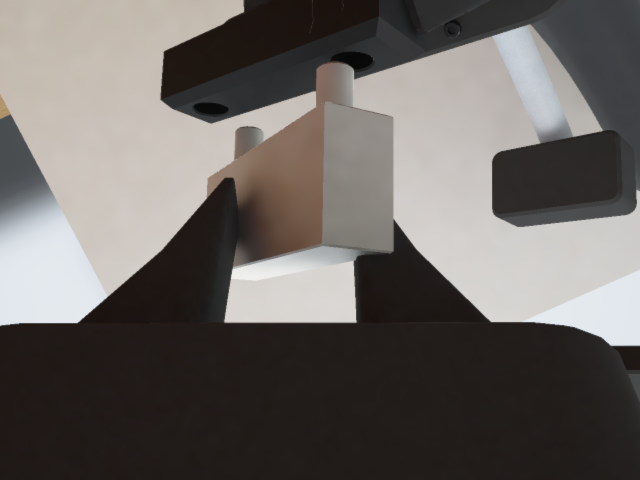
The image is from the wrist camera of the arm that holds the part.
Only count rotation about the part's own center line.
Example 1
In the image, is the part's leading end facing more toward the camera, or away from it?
away
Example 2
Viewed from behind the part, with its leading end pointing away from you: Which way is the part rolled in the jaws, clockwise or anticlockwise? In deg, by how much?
30.2° clockwise
